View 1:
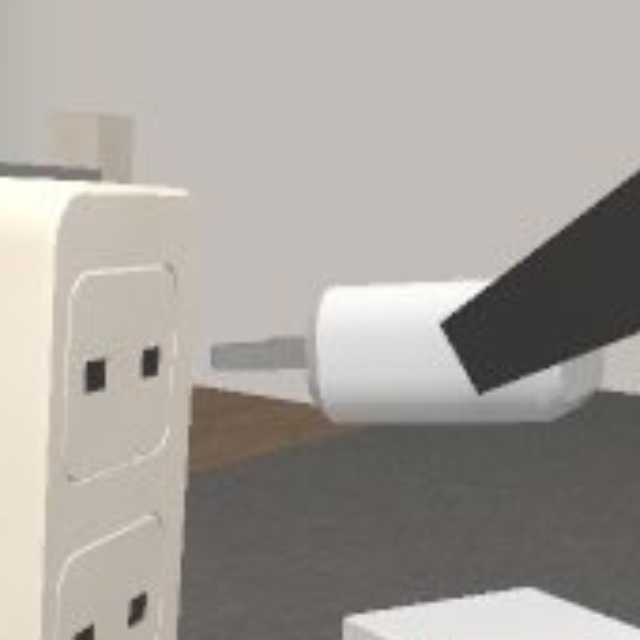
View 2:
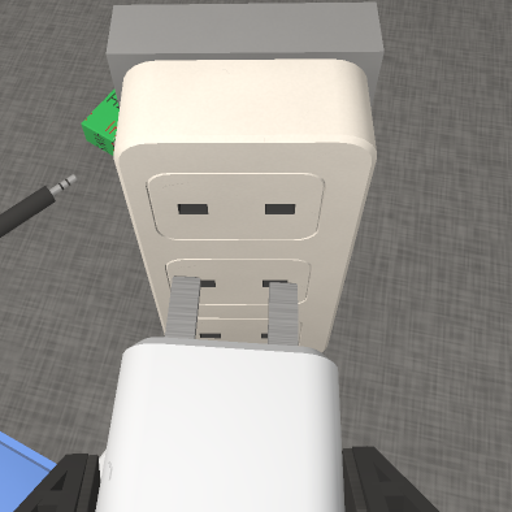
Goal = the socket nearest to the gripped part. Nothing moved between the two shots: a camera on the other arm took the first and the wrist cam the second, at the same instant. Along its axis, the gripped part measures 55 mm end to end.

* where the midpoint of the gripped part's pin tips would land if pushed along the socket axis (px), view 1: (125,339)
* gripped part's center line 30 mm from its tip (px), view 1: (420,348)
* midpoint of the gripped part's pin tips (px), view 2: (234,282)
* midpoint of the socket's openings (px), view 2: (236,209)

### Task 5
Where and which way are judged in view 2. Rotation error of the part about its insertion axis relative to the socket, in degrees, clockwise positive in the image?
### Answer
+2

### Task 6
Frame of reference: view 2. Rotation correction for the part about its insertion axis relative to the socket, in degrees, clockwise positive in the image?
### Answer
-2
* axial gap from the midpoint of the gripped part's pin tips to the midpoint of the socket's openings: 21.9 mm
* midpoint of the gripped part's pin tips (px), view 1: (245,353)
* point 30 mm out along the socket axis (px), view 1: (289,388)
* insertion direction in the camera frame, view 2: [0.02, -0.81, 0.59]
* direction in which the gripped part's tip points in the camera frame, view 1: [-0.92, 0.00, 0.39]
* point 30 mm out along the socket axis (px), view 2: (235,325)

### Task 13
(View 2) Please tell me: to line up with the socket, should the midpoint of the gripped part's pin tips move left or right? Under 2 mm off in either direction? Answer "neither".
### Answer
neither

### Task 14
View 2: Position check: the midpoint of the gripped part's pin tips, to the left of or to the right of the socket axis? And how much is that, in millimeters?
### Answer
left, 0.2 mm

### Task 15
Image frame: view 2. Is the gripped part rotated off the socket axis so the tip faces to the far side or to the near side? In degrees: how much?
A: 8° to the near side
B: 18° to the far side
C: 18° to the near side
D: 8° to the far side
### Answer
D

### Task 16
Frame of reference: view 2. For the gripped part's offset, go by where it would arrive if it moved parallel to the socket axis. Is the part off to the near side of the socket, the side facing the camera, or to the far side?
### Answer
near

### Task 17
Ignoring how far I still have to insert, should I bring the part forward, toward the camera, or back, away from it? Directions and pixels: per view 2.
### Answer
I should bring it back.
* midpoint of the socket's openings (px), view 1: (124,368)
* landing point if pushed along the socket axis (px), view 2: (235,199)

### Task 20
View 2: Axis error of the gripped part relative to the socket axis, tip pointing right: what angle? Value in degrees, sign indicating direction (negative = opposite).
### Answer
3

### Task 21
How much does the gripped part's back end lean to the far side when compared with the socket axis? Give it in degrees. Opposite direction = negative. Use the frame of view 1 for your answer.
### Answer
-4

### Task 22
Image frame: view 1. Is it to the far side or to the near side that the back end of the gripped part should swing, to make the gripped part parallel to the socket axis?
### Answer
far side
